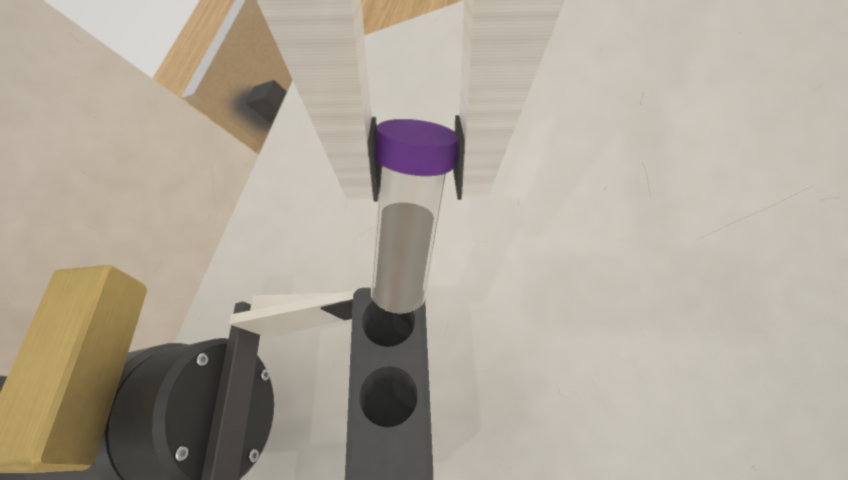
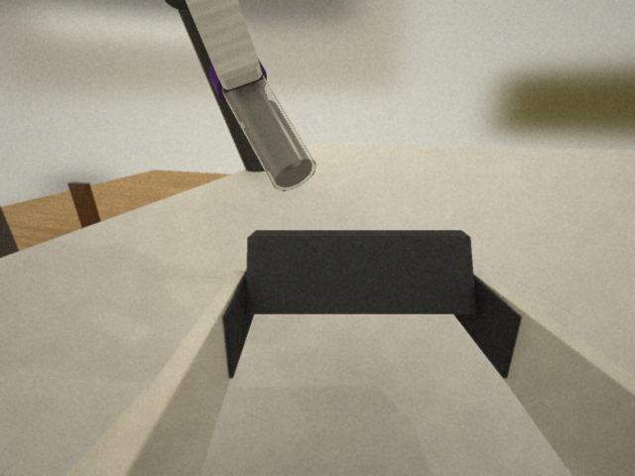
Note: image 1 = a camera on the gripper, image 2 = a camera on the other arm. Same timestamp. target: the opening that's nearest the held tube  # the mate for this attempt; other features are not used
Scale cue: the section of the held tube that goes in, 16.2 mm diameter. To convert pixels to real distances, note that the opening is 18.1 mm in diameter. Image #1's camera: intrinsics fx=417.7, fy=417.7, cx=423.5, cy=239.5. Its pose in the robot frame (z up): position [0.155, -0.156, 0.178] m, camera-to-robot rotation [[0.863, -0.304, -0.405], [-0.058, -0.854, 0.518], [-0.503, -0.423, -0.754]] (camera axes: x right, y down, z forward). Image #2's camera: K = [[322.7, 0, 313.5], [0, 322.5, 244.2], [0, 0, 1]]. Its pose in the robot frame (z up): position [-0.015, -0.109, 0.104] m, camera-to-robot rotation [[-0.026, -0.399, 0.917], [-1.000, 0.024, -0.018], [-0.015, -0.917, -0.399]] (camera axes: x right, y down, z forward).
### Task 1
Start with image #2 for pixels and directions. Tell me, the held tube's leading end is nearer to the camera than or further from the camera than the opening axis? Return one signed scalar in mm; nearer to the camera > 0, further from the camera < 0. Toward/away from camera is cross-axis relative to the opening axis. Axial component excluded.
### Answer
-3.4
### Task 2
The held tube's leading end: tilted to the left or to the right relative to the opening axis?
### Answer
right
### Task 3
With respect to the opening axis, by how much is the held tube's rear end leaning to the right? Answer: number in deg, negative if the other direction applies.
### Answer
-28
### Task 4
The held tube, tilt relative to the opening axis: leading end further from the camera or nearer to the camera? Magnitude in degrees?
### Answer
9° nearer
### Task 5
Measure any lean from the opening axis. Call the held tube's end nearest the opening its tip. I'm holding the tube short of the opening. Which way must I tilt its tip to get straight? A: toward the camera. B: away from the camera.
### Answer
B
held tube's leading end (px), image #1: [397, 296]
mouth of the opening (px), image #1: [388, 320]
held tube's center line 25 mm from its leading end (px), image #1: [406, 223]
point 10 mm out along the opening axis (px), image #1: [387, 310]
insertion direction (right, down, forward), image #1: [-0.04, 0.50, 0.87]
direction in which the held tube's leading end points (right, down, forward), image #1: [-0.13, 0.85, 0.52]
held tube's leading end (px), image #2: [296, 177]
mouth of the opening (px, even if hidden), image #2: [295, 236]
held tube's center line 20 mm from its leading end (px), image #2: [270, 132]
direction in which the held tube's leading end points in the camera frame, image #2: [0.47, 0.85, -0.25]
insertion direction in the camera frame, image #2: [0.00, 0.99, -0.16]
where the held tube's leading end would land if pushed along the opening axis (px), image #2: [295, 238]
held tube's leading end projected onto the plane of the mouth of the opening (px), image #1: [398, 319]
